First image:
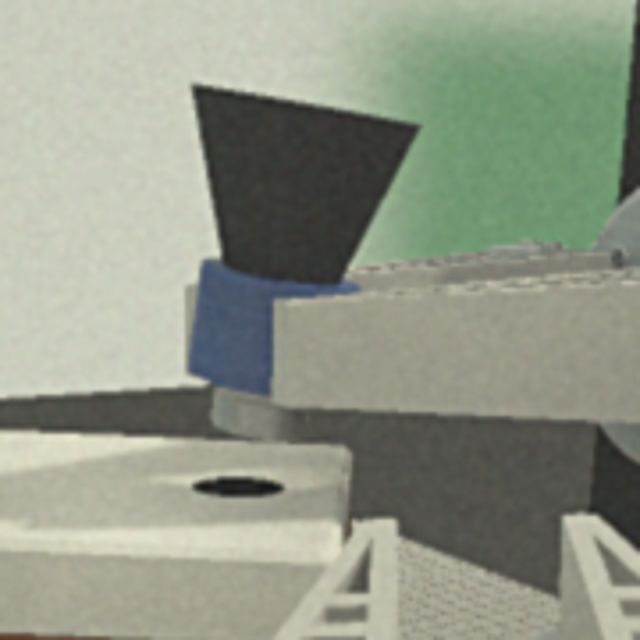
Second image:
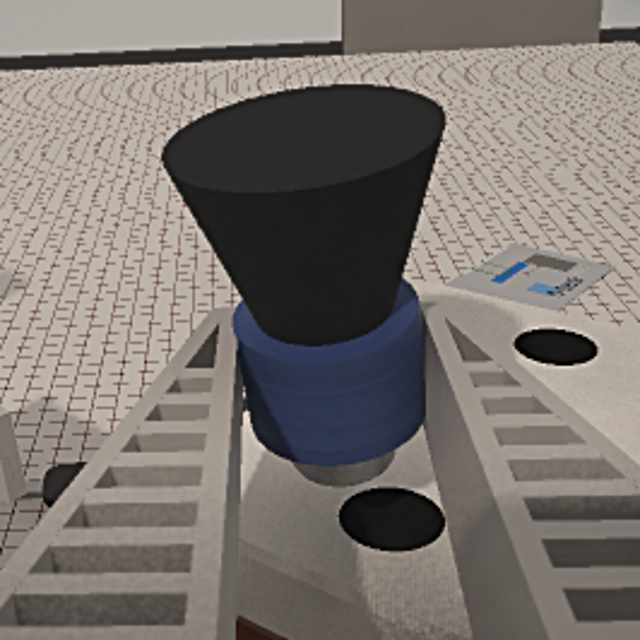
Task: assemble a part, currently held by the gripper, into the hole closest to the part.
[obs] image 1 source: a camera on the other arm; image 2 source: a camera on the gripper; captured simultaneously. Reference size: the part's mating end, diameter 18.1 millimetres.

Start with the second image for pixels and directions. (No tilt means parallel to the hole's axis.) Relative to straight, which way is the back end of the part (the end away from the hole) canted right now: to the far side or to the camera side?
Camera side

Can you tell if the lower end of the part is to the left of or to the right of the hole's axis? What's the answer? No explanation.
left

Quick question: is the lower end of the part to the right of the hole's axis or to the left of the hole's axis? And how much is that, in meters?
left, 0.0085 m

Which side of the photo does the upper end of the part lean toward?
The left.

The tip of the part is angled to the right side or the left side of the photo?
It is angled to the right side.
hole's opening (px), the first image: [238, 486]
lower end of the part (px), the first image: [258, 427]
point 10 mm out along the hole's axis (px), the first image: [239, 437]
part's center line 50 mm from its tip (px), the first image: [299, 154]
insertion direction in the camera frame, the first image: [-0.04, 0.96, 0.27]
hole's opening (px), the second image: [391, 518]
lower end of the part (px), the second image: [343, 453]
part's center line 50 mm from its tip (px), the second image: [308, 186]
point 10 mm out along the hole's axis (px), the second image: [393, 470]
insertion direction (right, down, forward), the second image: [0.05, 0.90, 0.43]
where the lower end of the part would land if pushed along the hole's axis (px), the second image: [343, 517]
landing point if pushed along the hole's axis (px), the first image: [257, 496]

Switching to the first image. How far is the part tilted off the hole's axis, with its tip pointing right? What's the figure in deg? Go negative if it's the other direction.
-7

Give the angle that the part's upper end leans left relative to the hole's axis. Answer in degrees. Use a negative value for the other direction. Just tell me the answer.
-7

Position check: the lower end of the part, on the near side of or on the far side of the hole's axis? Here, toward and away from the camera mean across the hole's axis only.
near side

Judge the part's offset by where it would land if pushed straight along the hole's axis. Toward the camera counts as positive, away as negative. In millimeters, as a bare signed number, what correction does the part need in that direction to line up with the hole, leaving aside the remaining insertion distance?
-7.6
